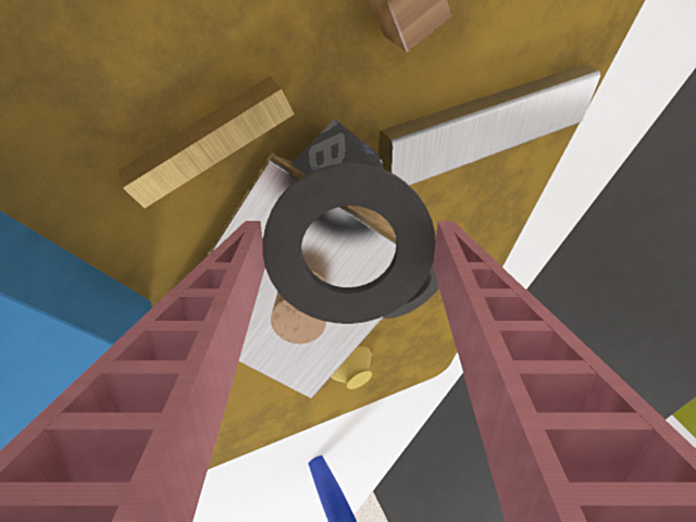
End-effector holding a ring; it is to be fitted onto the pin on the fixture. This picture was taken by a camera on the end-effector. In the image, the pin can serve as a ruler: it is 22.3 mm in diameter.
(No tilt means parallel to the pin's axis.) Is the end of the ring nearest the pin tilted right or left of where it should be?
left
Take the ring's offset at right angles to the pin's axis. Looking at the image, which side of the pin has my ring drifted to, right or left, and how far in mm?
Right, 16.0 mm
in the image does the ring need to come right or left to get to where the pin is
left
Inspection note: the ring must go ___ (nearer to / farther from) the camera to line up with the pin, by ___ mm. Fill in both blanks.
Farther from, 40.1 mm
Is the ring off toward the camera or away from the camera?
toward the camera
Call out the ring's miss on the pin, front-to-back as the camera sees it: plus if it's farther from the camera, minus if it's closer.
-40.1 mm
